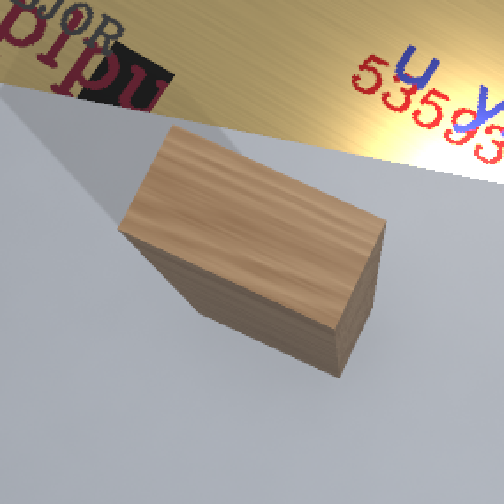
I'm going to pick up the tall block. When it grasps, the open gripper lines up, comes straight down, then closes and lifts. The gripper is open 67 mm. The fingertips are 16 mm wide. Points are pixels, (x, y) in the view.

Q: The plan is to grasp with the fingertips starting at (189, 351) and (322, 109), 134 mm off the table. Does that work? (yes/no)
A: no
